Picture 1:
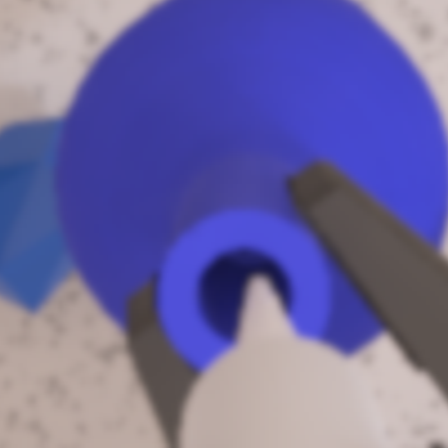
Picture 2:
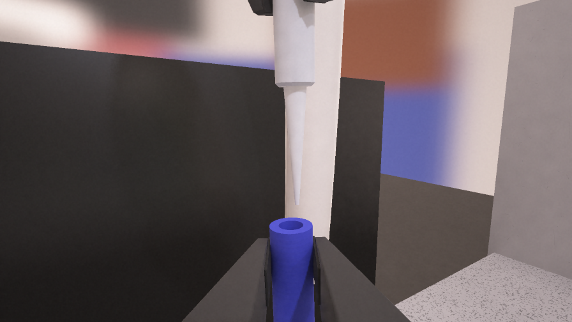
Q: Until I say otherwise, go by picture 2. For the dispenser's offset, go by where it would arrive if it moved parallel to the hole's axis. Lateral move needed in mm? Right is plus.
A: -2.2 mm
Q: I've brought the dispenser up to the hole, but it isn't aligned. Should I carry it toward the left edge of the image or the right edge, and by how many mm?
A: The left edge, 2.2 mm
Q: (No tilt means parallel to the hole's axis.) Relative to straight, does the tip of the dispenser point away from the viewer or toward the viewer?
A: away
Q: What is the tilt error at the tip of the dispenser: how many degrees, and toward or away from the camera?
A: 3° away from the camera
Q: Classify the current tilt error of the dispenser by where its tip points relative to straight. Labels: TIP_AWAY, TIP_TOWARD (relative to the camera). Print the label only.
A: TIP_AWAY
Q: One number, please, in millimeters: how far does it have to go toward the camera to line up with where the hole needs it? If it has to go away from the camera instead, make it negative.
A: +0.9 mm
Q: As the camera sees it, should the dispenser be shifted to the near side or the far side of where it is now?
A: the near side
